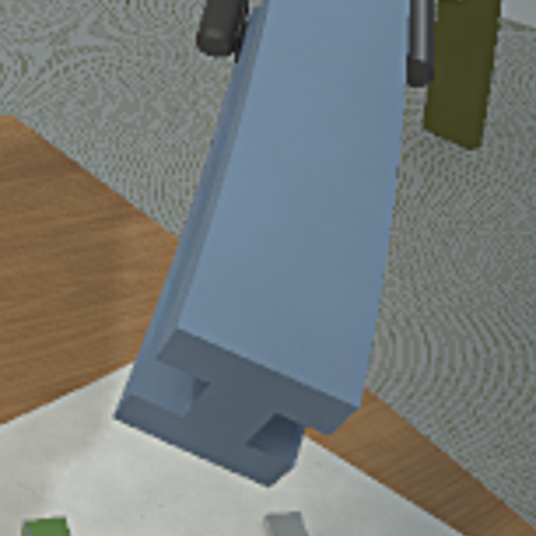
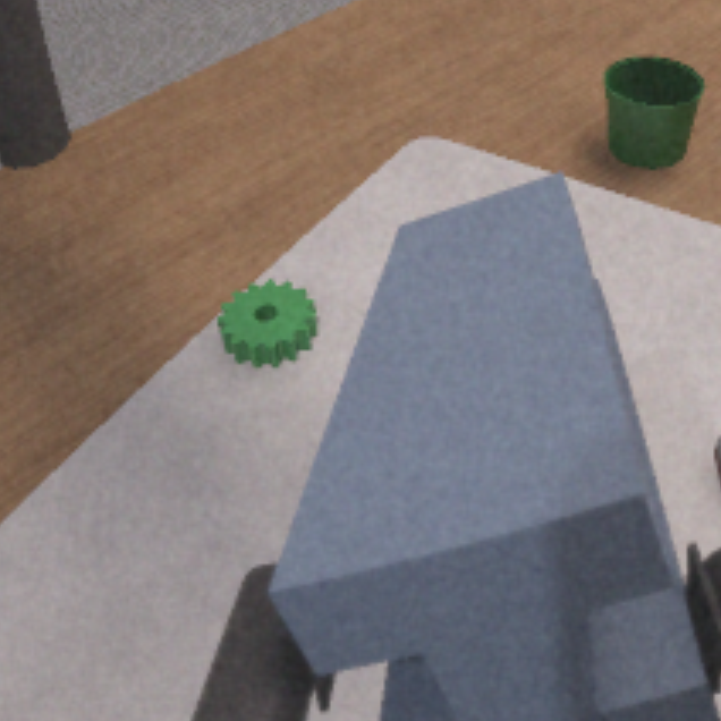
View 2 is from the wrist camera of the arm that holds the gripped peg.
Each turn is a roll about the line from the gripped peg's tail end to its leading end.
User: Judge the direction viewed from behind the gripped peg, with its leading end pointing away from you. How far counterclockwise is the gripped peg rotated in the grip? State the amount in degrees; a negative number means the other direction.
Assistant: 16.6

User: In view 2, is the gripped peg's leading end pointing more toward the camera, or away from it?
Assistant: away

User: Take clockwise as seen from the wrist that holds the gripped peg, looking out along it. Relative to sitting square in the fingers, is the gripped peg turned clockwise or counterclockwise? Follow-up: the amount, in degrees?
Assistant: 16.6° counterclockwise
